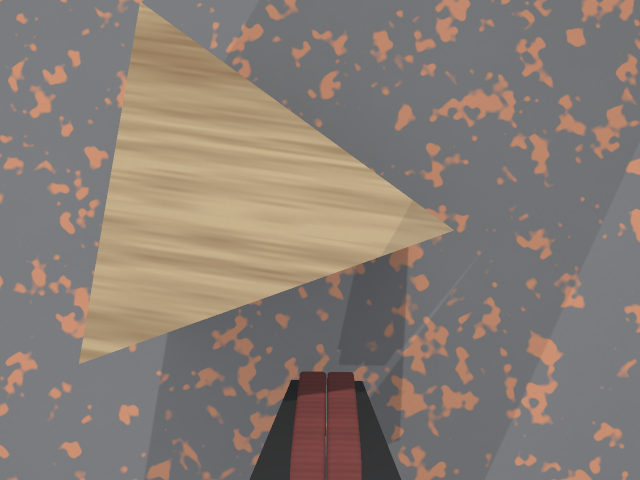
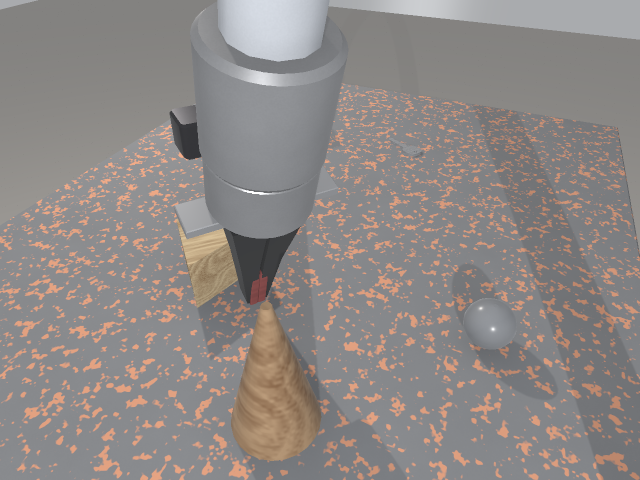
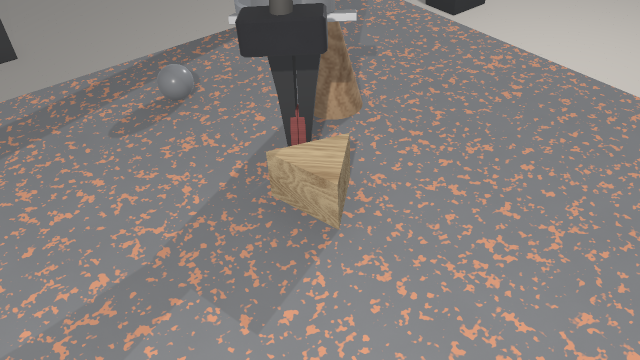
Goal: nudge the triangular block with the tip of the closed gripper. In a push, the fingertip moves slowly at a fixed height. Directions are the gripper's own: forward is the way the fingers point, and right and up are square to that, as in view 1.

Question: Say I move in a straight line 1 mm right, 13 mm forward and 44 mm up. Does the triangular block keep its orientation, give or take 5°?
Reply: No
